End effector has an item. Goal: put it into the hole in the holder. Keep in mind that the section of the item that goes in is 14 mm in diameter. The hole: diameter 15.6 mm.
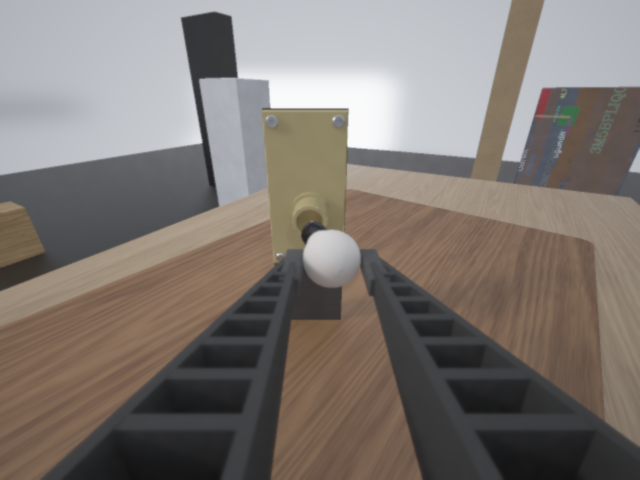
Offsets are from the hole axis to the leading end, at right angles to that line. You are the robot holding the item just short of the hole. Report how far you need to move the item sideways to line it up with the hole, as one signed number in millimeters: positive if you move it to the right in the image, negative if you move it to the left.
-2 mm
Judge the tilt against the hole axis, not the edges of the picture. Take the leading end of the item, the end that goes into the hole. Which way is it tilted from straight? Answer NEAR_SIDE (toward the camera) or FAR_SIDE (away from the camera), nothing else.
FAR_SIDE
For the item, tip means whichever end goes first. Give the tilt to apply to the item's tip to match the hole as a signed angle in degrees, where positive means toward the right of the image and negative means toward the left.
+17°
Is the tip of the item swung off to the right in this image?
No.
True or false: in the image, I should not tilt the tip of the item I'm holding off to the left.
True
